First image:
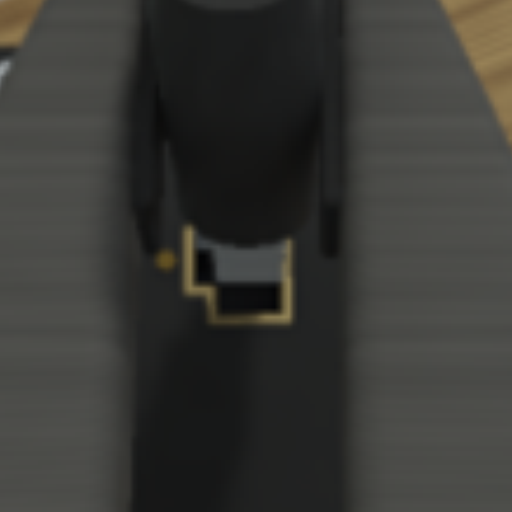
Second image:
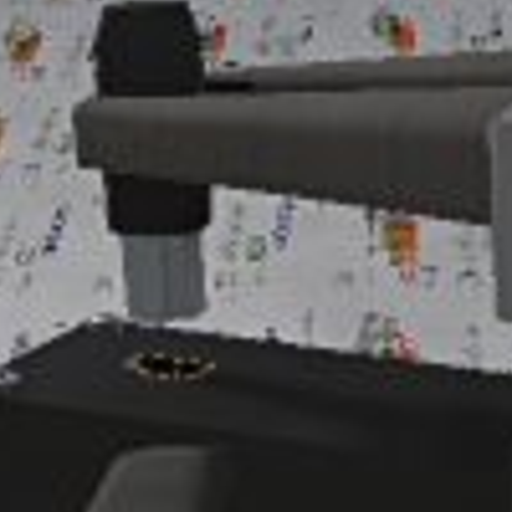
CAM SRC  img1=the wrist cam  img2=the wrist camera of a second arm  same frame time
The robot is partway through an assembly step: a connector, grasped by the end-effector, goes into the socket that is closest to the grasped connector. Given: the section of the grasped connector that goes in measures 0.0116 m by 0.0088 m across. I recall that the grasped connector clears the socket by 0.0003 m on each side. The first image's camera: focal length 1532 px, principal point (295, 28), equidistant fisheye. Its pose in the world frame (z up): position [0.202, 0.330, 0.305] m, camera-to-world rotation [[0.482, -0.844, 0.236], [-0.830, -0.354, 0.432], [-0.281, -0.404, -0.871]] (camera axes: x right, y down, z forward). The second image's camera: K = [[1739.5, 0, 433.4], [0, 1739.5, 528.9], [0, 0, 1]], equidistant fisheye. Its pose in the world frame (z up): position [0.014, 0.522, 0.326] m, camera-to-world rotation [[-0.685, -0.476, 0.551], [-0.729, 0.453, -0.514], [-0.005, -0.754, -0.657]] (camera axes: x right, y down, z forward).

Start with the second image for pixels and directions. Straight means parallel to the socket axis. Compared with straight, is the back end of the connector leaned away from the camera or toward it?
Toward the camera
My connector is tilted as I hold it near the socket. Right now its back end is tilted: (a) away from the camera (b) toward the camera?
b
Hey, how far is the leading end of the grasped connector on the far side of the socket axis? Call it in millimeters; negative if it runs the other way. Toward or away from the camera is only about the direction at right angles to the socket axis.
0
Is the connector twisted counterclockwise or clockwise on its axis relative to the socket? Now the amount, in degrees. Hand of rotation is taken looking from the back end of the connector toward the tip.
3 degrees clockwise
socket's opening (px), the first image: (247, 260)
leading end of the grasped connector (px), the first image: (251, 228)
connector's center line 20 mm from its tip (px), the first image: (246, 137)
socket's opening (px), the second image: (169, 365)
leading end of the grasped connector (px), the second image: (167, 314)
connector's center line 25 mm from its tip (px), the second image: (156, 167)
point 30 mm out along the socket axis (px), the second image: (177, 188)
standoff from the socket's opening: 9 mm
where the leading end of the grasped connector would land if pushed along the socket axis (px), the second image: (165, 365)
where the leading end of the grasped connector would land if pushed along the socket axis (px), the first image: (246, 254)
